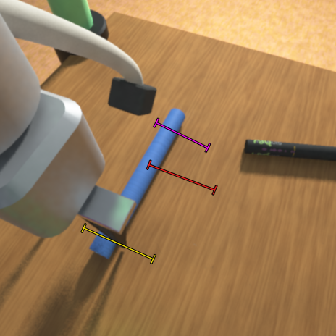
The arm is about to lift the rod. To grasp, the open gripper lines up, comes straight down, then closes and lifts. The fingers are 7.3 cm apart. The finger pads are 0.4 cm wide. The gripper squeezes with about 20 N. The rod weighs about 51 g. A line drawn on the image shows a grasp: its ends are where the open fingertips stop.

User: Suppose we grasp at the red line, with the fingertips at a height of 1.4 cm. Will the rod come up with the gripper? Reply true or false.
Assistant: false
